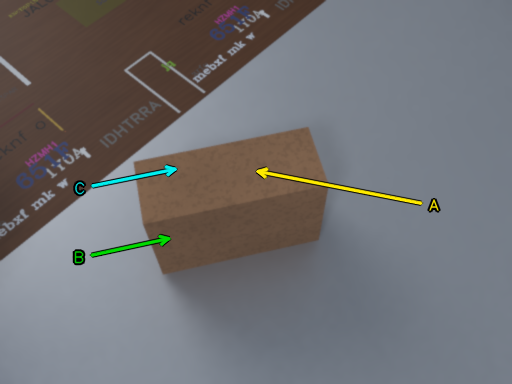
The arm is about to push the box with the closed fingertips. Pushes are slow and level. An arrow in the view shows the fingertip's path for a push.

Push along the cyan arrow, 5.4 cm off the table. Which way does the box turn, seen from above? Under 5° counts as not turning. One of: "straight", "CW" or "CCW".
CW
